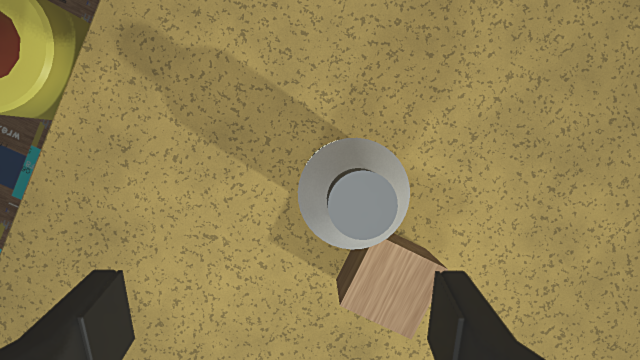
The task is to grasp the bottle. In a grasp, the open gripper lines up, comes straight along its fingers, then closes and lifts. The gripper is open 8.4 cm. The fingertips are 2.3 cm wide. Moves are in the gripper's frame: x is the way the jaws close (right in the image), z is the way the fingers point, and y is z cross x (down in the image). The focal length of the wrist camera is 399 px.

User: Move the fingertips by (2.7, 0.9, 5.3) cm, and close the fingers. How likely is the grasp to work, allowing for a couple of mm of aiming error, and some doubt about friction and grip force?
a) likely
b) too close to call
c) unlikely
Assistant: b

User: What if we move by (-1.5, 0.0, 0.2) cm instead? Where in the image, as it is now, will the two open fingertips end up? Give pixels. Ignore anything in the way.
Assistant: (79, 301) and (376, 302)

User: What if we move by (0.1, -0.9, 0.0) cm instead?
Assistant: (127, 276) and (436, 277)

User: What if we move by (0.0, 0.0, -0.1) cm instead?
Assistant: (128, 307) and (431, 308)

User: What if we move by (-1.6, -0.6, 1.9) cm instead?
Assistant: (103, 251) and (366, 252)

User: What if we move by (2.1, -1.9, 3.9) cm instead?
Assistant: (229, 191) and (465, 192)

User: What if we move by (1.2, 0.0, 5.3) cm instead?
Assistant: (217, 221) and (424, 222)

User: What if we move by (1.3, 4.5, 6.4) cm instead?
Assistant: (232, 300) and (411, 300)

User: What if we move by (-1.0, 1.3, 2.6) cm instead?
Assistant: (138, 290) and (377, 291)
